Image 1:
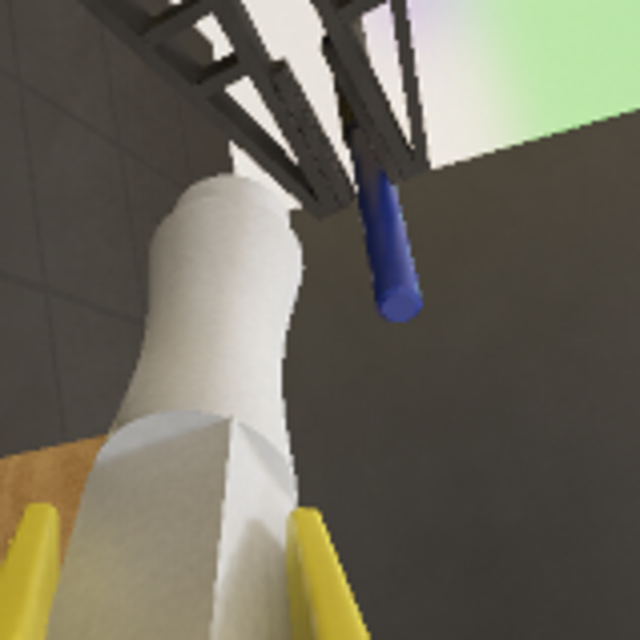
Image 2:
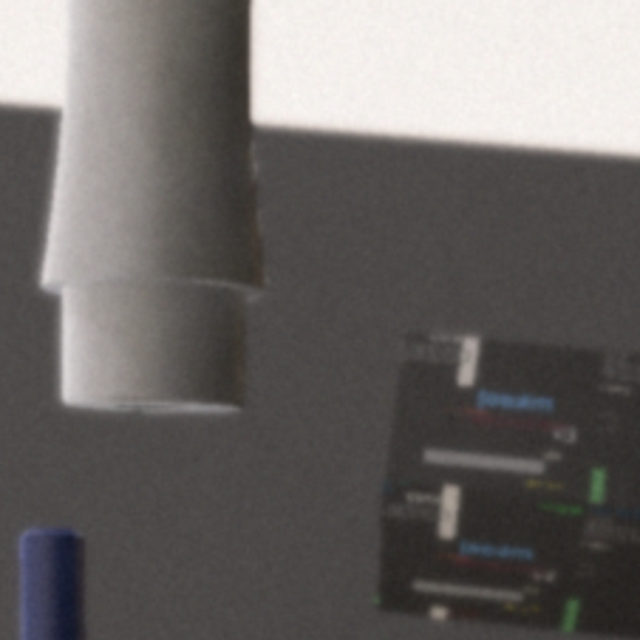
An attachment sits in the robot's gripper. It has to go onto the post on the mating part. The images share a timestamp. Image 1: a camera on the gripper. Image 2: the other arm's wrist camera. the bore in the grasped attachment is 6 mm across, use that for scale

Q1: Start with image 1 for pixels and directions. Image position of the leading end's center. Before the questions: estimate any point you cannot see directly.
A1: (230, 227)
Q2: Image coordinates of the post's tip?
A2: (399, 308)
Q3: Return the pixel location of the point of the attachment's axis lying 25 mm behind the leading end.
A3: (211, 357)
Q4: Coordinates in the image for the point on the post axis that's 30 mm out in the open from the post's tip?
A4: (434, 483)
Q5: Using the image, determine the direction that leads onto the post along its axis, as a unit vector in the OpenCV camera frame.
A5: [0.06, -0.59, 0.81]
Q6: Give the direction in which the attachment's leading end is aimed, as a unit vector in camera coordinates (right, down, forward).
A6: [0.13, -0.54, 0.83]
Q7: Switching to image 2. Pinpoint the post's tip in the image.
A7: (52, 529)
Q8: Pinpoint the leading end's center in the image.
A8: (153, 407)
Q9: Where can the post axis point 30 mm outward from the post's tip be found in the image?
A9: (48, 173)
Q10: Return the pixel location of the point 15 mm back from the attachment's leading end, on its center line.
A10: (156, 190)
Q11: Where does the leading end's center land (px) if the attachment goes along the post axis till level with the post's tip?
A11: (154, 504)
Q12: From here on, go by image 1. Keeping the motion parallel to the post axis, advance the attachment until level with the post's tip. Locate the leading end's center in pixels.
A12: (230, 195)
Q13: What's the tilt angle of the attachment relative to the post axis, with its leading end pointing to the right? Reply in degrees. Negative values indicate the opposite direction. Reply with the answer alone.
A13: 3.1
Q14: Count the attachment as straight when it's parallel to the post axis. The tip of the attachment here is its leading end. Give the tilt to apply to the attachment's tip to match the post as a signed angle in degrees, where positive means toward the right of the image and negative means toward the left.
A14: -3.1°
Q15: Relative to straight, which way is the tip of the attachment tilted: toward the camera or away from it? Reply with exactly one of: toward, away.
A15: away
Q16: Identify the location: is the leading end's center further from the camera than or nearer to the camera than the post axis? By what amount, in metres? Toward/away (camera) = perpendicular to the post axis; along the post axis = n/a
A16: 0.0191 m nearer
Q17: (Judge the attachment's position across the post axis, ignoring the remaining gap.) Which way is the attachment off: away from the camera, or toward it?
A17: toward
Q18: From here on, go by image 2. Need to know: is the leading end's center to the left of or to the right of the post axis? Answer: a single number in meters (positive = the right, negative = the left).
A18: 0.0081
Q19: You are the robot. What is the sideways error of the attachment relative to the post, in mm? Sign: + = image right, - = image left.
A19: +8.1 mm
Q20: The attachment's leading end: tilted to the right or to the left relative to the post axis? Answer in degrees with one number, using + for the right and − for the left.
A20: -1.0
